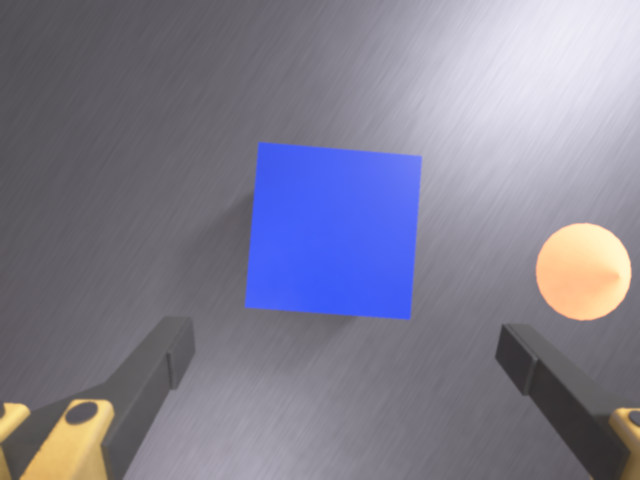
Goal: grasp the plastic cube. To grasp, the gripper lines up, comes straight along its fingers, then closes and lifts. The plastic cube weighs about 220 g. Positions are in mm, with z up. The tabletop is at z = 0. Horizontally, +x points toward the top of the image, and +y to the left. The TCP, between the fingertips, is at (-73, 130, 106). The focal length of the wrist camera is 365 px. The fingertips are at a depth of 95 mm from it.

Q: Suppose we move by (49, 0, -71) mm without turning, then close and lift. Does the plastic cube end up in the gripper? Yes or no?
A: Yes

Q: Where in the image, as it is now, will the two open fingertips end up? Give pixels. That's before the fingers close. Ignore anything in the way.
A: (245, 189) and (418, 194)

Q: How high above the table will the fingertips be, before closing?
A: 34 mm
